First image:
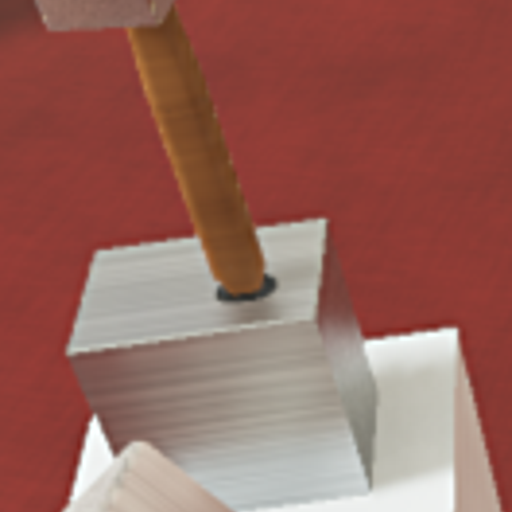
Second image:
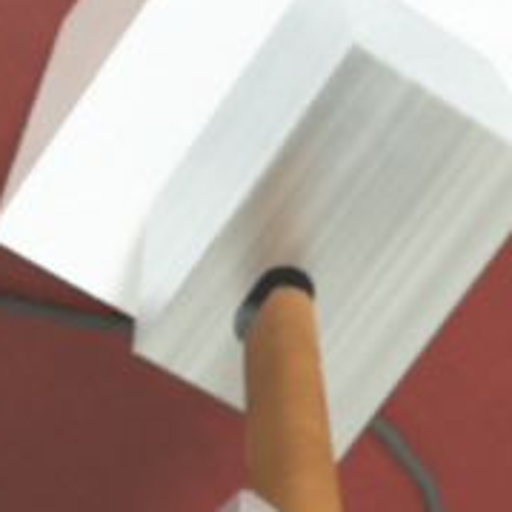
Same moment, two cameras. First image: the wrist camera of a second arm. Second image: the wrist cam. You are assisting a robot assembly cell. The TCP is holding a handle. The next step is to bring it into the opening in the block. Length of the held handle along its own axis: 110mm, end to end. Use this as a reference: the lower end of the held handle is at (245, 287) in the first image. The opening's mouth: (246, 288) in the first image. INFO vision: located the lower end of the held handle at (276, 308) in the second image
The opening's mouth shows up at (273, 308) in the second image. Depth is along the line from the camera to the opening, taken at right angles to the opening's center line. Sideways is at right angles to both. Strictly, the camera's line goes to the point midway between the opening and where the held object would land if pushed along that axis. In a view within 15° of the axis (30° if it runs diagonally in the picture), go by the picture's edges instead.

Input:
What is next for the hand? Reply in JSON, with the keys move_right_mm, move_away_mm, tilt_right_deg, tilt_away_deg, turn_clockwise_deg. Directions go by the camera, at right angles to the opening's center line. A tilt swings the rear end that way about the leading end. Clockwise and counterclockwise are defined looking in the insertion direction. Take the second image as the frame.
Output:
{"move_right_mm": -0.3, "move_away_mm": 0.0, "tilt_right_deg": 0, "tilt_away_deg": 0, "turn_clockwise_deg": 0}
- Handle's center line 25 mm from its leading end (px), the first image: (203, 167)
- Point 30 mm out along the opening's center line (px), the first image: (196, 143)
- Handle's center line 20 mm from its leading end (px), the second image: (284, 401)
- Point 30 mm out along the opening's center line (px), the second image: (285, 457)
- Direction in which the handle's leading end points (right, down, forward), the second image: [-0.14, -0.30, 0.94]
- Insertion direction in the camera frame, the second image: [-0.14, -0.30, 0.94]
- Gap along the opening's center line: 0.2 mm
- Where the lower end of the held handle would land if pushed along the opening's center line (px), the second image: (276, 308)
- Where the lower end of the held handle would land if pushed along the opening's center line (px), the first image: (245, 288)
